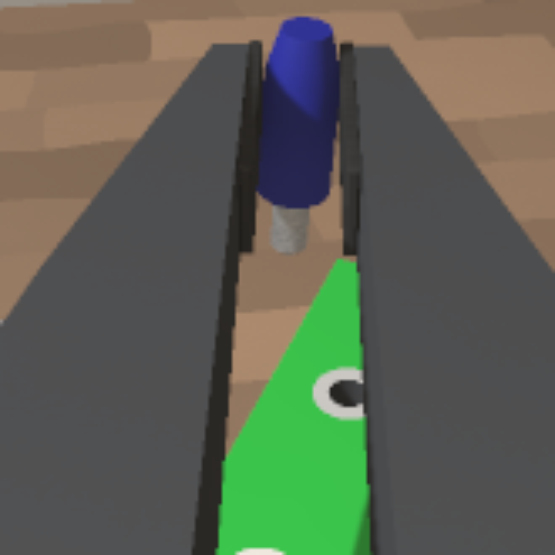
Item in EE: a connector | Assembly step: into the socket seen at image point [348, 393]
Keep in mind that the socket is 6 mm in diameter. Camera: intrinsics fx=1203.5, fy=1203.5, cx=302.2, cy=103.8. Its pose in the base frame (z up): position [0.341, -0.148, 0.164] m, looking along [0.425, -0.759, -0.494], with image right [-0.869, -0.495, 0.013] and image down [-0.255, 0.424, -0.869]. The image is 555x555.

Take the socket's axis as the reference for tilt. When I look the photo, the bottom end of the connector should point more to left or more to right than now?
right
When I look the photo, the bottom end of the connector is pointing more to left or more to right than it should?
left
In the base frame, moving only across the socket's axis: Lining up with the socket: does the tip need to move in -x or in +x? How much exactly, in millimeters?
-x, 13.3 mm
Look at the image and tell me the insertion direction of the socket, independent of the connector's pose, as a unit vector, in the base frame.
[0.00, 0.00, -1.00]
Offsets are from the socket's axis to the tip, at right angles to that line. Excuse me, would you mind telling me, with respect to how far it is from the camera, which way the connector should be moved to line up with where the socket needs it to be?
Nearer the camera
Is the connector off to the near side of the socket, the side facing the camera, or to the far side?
far
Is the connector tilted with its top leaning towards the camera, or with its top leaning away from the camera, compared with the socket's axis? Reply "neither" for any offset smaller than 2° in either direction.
neither
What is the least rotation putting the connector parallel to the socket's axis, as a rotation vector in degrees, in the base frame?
[-1, 4, 0]
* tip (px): (288, 246)
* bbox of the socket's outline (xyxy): [328, 379, 368, 407]
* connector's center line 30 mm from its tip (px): (302, 74)
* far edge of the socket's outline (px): (348, 379)
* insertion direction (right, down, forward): [-0.01, 0.87, 0.49]
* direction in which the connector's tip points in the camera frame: [-0.07, 0.86, 0.51]
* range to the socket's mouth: 18.8 cm
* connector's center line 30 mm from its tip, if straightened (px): (289, 72)
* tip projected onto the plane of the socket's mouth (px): (287, 346)
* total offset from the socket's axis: 14.0 mm
